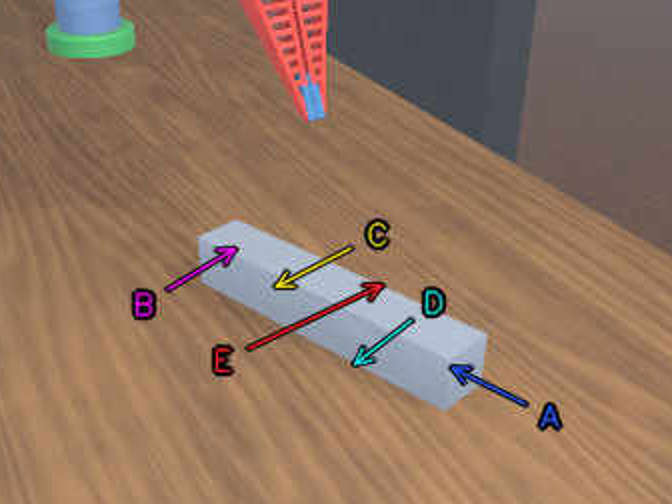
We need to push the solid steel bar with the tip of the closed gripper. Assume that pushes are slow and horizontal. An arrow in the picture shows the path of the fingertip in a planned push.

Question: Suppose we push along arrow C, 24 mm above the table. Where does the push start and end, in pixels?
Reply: From [351, 248] to [276, 286]

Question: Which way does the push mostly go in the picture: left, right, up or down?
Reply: left

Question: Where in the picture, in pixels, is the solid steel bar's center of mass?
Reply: [329, 305]

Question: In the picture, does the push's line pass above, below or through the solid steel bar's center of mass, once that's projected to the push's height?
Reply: Above it

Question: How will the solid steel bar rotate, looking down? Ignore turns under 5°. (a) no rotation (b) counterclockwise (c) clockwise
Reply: b
